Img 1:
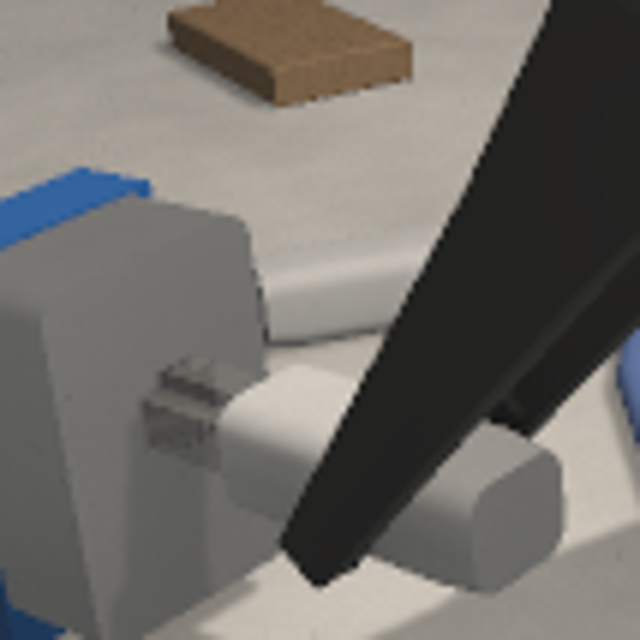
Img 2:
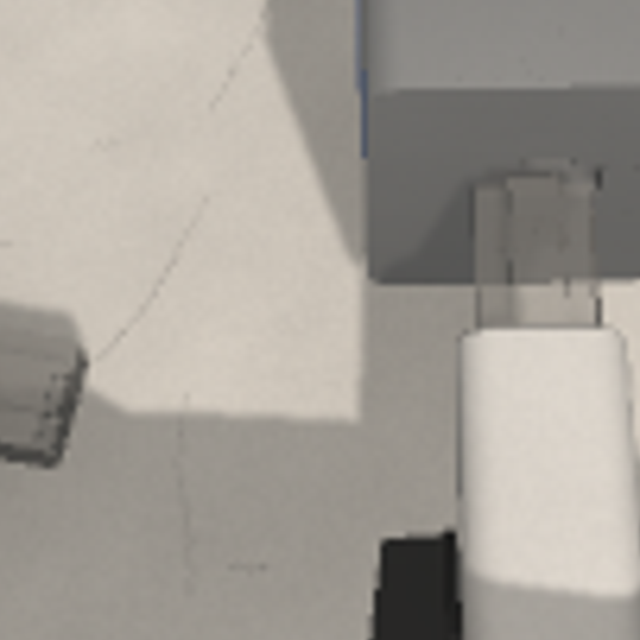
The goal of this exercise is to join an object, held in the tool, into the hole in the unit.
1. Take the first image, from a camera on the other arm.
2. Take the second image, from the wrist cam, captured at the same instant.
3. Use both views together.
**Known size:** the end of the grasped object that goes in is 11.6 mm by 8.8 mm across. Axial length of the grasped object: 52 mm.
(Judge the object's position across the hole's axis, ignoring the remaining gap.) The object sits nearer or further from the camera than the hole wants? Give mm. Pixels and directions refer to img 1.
Nearer, 1.9 mm.

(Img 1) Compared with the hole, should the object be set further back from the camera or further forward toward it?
Further back

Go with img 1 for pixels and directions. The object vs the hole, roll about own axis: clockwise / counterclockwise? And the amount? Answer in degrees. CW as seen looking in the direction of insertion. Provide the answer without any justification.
Counterclockwise, 2 deg

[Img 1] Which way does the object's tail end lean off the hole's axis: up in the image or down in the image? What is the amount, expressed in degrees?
Down, 1 deg

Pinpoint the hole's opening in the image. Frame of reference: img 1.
[180, 406]

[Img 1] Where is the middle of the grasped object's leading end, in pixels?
[181, 404]

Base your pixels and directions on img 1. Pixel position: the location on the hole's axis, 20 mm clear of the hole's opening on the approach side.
[298, 443]

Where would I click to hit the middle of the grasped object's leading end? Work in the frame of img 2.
[531, 196]

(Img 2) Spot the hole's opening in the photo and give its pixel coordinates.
[542, 182]

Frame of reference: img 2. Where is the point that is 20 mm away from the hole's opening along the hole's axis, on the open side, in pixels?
[557, 384]

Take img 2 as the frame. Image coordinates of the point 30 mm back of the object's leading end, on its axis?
[548, 519]

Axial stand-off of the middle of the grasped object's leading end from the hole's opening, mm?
2.0 mm

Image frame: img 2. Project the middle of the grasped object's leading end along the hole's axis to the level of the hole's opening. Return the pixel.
[530, 177]

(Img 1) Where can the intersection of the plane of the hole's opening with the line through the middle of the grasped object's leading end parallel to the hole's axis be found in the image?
[170, 400]

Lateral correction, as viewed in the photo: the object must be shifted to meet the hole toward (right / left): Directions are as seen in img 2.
Right

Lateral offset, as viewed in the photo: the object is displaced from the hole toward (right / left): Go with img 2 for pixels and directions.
Left
